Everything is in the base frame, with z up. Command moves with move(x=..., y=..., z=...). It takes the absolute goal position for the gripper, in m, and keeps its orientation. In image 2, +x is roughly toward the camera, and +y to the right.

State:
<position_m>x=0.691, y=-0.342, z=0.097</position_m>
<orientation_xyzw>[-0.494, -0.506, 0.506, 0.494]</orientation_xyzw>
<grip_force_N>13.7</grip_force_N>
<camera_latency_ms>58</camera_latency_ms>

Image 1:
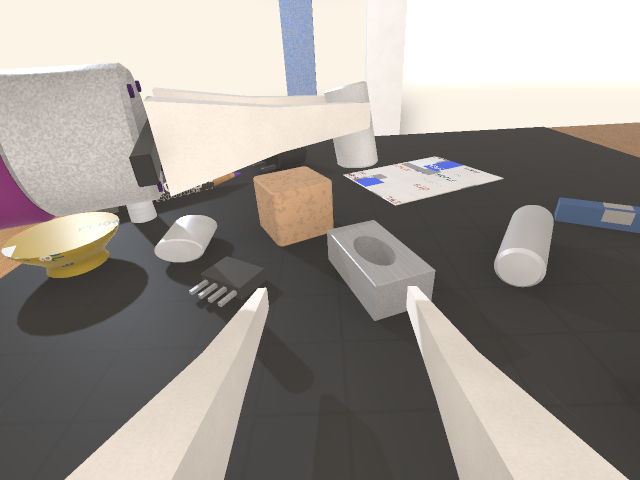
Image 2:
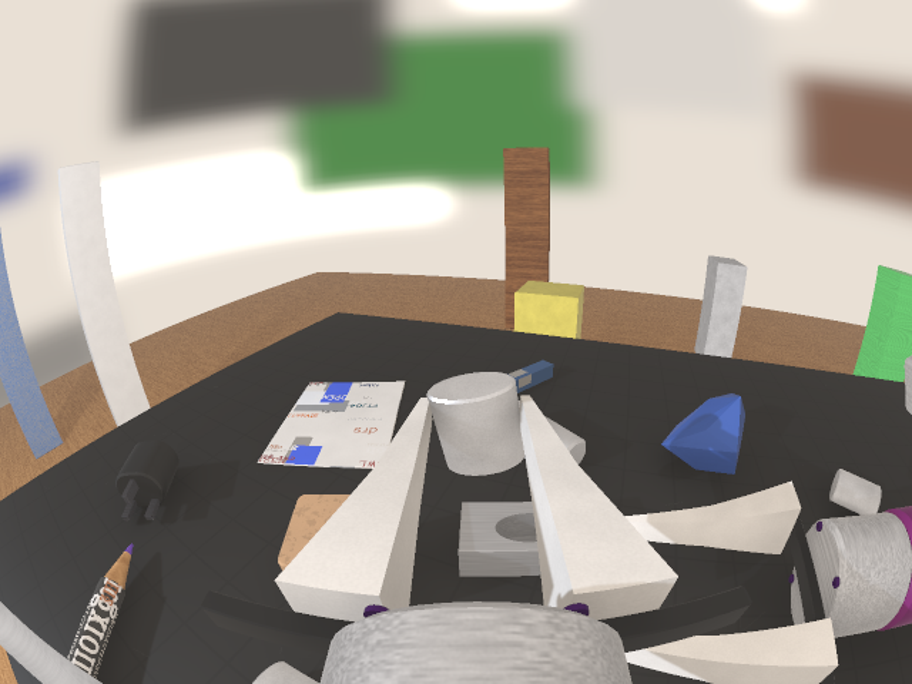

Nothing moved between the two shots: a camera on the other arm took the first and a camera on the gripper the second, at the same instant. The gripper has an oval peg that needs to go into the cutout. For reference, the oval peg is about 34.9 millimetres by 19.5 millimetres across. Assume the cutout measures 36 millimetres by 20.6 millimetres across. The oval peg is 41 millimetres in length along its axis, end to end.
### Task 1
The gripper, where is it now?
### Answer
x=0.691, y=-0.342, z=0.097
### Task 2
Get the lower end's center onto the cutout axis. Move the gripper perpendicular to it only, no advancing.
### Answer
move(x=0.691, y=-0.319, z=0.097)
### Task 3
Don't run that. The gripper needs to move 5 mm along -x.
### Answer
move(x=0.686, y=-0.342, z=0.097)
